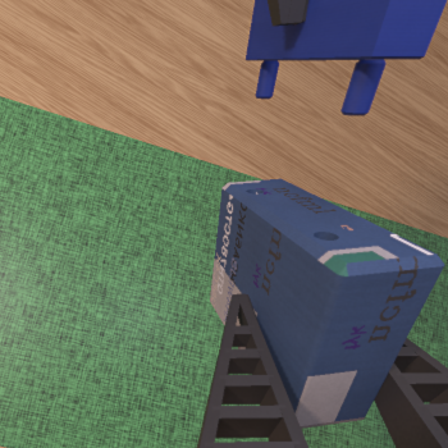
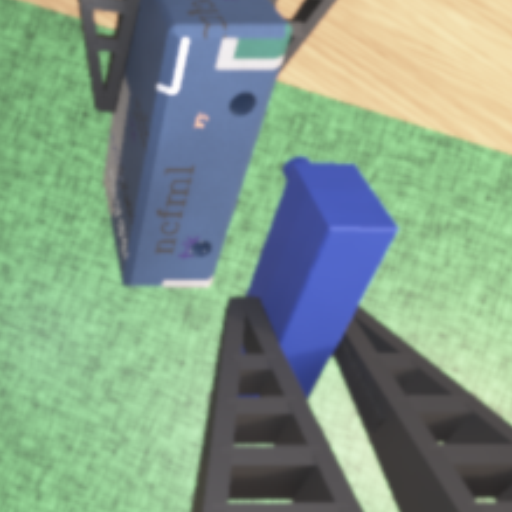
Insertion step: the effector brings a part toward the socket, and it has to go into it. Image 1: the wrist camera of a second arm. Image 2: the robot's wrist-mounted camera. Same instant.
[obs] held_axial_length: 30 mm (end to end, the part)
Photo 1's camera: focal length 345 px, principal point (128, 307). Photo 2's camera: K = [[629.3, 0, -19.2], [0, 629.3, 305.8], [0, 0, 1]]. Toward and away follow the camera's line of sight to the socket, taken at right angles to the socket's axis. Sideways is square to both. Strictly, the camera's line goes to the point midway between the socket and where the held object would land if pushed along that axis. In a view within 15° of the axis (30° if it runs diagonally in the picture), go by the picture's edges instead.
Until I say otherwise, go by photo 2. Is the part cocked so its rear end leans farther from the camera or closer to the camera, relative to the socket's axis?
closer
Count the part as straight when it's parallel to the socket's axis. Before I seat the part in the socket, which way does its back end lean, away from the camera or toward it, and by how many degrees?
Toward the camera, by 3 degrees.
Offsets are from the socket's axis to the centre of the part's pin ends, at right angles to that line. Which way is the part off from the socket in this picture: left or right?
right
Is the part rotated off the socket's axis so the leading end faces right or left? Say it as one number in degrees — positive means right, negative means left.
1
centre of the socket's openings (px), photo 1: (284, 210)
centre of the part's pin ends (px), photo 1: (299, 105)
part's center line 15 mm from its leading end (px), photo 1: (317, 33)
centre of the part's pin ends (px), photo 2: (264, 252)
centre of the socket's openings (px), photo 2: (219, 183)
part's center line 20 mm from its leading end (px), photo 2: (289, 314)
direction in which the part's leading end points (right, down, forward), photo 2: [0.08, -0.68, 0.73]
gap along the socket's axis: 29.2 mm
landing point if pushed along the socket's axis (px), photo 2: (231, 179)
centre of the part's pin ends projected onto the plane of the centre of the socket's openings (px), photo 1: (278, 212)
